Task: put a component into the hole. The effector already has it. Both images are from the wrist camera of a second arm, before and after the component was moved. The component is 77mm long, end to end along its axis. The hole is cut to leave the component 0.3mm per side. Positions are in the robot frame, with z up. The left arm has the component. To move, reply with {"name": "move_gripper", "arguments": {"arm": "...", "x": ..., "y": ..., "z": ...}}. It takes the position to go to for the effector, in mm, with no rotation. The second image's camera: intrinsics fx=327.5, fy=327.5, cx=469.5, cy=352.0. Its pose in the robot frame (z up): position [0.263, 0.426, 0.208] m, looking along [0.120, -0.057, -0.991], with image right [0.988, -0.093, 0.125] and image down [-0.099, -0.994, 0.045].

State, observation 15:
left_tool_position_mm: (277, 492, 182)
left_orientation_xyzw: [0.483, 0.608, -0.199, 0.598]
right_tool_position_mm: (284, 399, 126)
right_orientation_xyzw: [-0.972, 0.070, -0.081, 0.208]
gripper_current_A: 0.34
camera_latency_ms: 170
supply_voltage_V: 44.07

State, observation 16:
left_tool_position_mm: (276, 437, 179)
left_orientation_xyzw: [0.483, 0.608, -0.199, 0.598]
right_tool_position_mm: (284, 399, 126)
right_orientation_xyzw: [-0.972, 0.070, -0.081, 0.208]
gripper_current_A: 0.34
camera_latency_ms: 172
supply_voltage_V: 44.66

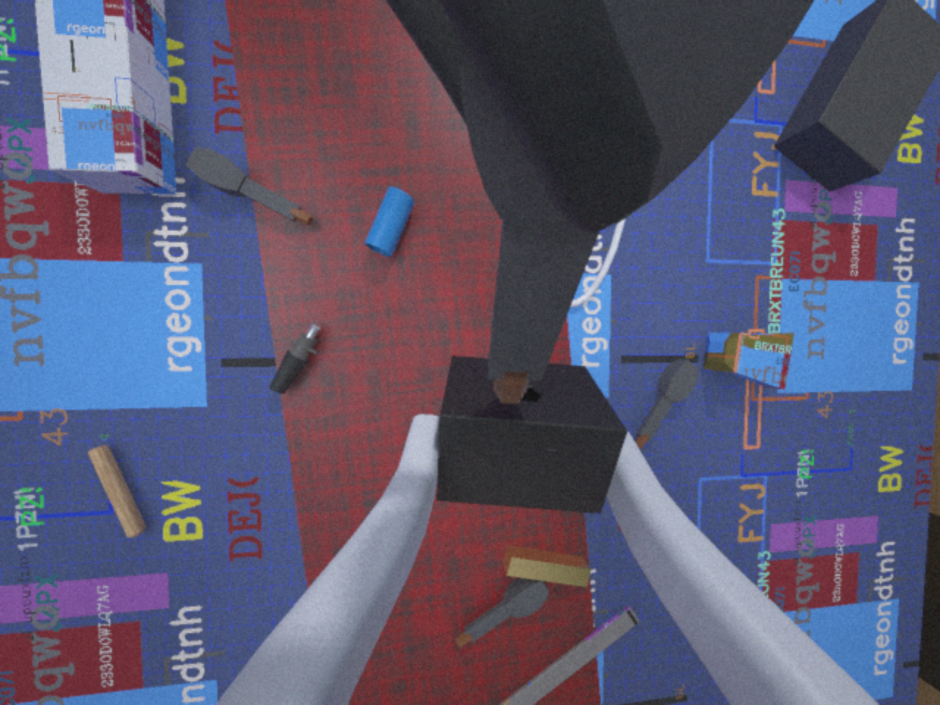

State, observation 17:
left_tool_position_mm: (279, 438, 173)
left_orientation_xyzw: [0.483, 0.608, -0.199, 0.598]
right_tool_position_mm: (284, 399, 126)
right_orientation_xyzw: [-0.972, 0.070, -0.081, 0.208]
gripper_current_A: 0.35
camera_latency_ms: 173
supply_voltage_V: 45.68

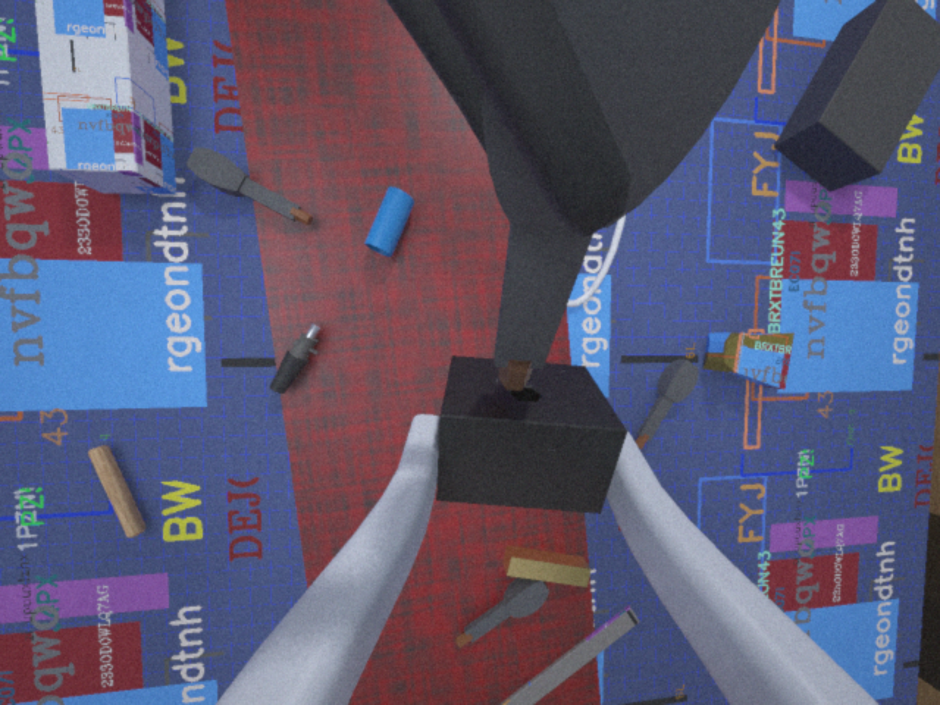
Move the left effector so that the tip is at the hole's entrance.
{"name": "move_gripper", "arguments": {"arm": "left", "x": 282, "y": 434, "z": 173}}
